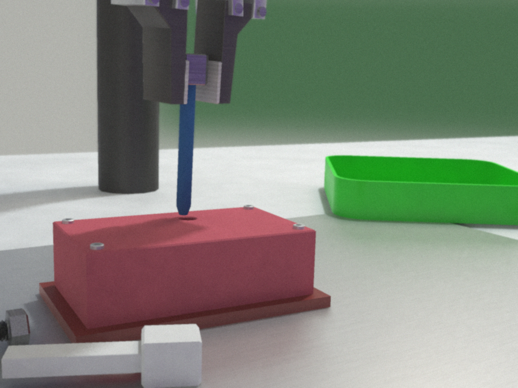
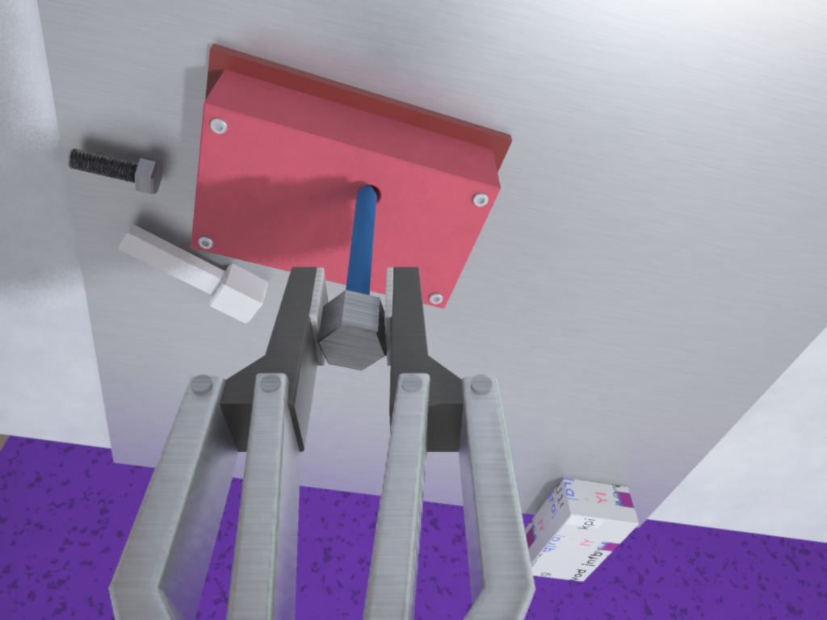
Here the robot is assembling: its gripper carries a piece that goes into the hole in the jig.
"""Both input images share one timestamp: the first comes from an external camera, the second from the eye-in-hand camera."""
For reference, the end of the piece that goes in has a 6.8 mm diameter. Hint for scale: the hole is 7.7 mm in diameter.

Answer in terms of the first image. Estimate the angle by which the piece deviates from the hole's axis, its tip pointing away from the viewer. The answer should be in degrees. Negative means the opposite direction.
2
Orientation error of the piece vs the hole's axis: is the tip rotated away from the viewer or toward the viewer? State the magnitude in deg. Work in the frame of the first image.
away, 2°
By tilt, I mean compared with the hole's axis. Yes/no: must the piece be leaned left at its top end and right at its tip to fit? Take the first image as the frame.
yes
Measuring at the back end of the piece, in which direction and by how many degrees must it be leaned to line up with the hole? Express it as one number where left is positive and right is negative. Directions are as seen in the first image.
+2°
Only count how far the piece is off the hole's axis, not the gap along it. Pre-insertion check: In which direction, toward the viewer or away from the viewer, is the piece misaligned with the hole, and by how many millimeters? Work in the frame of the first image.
Away from the viewer, 1.8 mm
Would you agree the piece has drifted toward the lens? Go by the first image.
No
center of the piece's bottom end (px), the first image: [183, 214]
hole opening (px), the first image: [188, 218]
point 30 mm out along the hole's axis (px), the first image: [188, 153]
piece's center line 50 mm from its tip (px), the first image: [187, 105]
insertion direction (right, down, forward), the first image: [-0.03, 0.98, 0.17]
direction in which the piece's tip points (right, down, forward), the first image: [-0.06, 0.98, 0.20]
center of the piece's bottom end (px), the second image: [367, 190]
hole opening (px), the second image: [369, 195]
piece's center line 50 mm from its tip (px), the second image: [357, 288]
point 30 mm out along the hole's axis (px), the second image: [364, 245]
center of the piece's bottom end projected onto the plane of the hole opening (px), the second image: [367, 188]
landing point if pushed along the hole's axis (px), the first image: [183, 217]
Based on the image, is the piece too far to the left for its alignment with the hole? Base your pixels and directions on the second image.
Yes
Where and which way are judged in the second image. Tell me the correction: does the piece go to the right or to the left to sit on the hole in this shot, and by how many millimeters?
To the right, 0.9 millimeters
